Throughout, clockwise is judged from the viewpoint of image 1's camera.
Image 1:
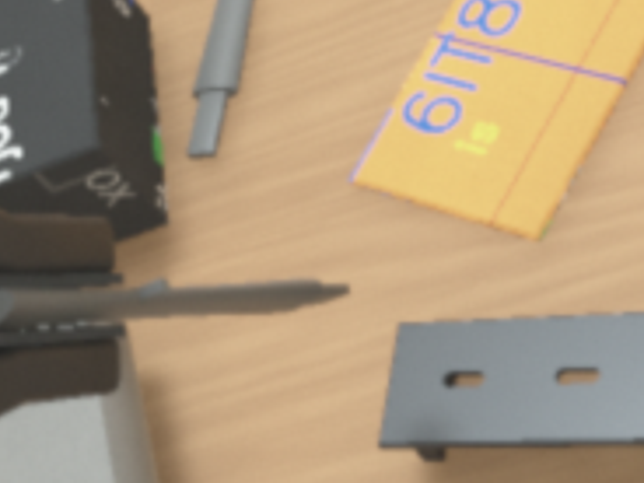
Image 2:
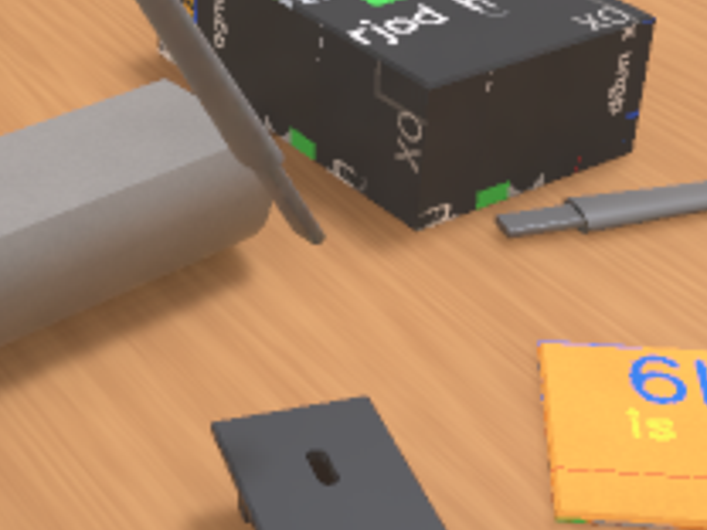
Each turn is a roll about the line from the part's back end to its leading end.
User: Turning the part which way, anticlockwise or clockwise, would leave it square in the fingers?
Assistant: Clockwise
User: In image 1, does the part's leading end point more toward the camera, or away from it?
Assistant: Away
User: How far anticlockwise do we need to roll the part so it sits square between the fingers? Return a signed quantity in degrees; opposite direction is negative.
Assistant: -16
